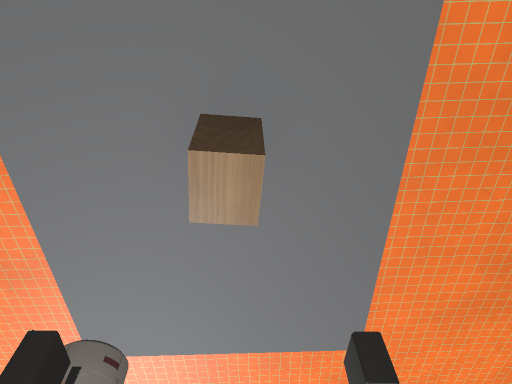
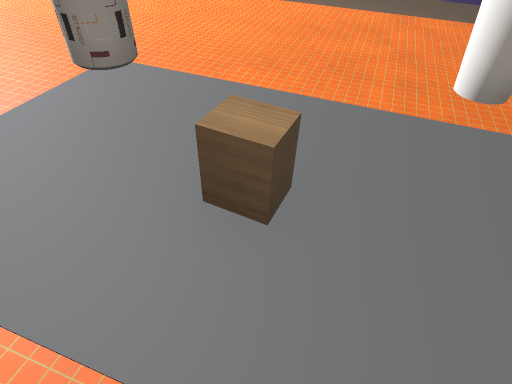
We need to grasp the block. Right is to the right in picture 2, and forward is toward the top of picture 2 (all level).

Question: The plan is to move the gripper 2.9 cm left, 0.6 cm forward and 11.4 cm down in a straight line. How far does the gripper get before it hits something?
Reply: All the way
